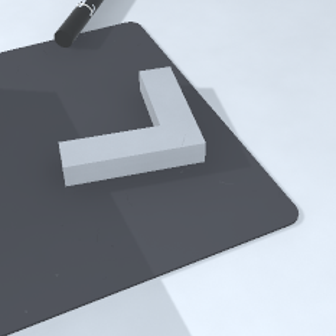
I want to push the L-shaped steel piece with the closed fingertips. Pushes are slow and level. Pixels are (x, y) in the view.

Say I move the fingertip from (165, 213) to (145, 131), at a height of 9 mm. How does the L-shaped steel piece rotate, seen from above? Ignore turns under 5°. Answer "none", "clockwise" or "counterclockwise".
none
